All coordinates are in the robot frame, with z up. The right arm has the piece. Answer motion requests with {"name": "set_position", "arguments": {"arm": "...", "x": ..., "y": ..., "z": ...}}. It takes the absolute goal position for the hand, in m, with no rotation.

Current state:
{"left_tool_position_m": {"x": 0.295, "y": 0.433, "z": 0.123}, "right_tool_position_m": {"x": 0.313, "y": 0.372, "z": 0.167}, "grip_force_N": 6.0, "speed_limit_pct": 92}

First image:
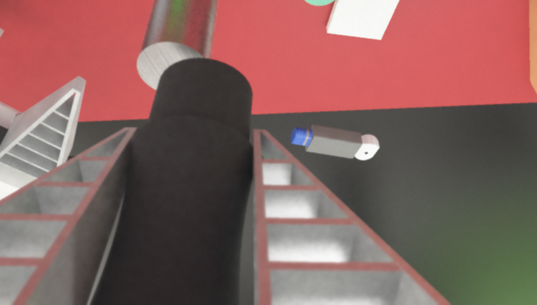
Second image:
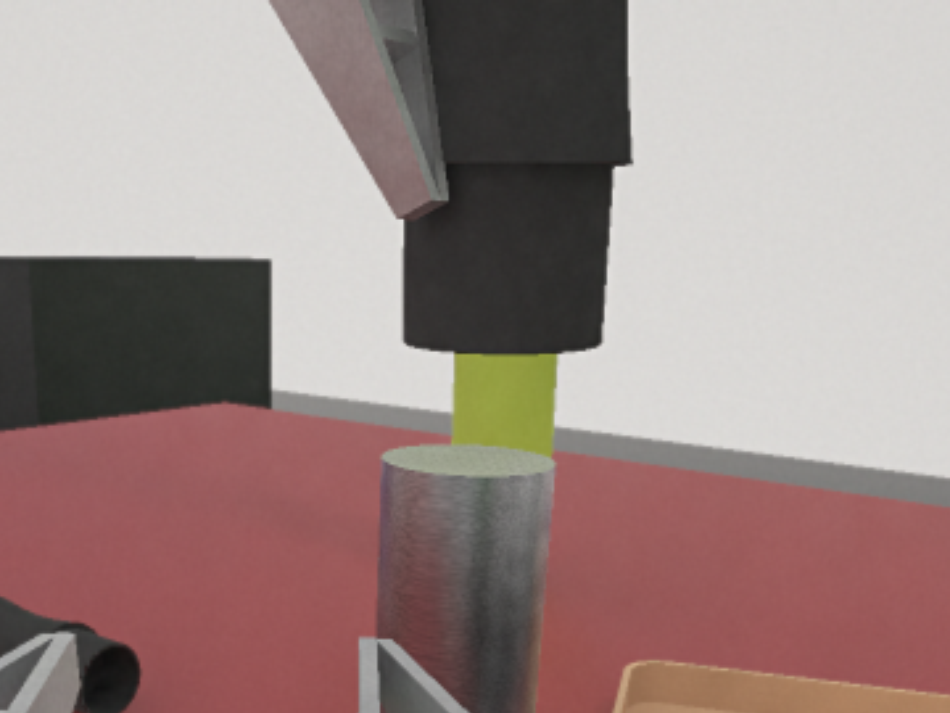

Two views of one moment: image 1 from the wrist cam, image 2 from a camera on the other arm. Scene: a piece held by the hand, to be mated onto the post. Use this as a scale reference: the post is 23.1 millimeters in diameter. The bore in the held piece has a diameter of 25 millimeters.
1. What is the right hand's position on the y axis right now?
0.372 m
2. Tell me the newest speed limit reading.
92%
